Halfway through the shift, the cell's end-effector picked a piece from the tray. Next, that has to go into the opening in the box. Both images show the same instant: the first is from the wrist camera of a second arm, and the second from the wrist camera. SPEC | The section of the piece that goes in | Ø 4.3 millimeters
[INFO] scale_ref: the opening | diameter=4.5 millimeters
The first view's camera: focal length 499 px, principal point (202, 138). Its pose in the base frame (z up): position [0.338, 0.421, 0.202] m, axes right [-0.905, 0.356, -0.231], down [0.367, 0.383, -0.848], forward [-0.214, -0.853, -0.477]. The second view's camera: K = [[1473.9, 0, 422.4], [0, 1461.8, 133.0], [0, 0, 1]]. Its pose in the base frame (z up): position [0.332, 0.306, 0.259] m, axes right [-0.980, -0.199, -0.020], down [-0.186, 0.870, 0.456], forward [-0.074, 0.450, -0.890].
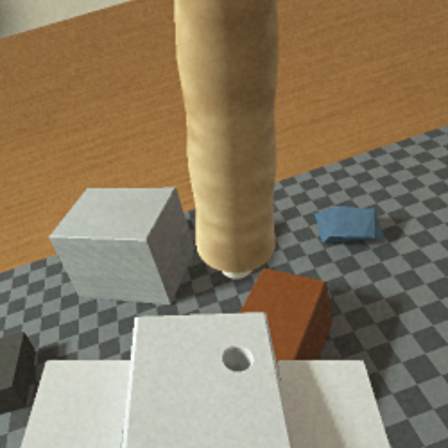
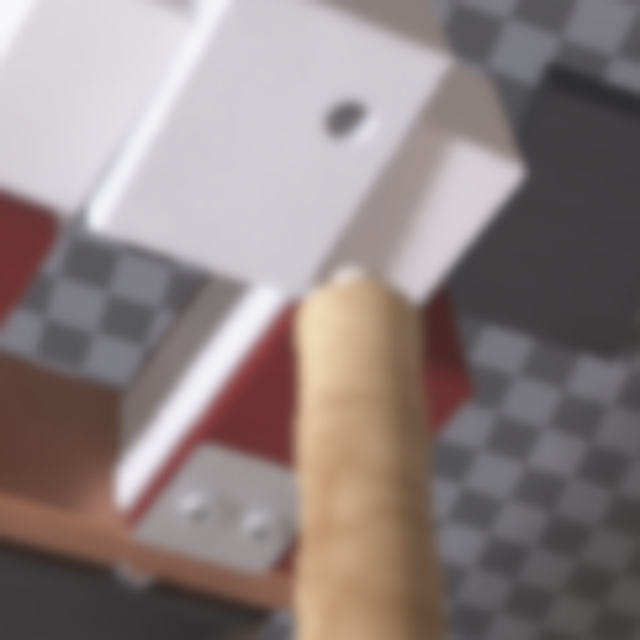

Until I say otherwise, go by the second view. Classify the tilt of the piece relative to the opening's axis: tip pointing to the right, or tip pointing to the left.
Right
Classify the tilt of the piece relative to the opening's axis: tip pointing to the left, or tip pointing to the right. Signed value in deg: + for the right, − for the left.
+8
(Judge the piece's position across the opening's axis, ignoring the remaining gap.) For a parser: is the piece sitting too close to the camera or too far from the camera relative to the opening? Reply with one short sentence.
It is too far from the camera.
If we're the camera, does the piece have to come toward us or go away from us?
toward us
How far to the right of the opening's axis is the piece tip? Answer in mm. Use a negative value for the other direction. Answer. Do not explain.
-3.1
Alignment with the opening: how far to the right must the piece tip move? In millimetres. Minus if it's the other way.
+3.1
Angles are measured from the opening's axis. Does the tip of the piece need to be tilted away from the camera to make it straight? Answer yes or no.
yes
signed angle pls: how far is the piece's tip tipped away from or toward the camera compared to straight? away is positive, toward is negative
-3°
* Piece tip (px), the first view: (236, 266)
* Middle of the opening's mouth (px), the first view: (237, 358)
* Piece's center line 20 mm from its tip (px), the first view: (231, 142)
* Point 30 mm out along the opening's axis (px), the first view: (244, 198)
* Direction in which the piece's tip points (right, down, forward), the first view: [0.07, 0.82, 0.57]
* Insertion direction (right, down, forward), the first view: [0.00, 0.89, 0.45]
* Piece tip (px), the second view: (357, 284)
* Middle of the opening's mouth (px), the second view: (349, 122)
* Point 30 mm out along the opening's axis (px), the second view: (408, 321)
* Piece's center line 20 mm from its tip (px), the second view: (366, 472)
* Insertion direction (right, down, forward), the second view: [-0.19, -0.53, 0.83]
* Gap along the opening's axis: 21.7 mm
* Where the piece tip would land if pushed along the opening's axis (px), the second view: (322, 146)
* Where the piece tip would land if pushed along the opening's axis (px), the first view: (232, 377)
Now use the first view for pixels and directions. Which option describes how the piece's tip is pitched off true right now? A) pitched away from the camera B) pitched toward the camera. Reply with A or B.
A
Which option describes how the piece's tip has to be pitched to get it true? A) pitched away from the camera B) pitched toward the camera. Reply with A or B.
B
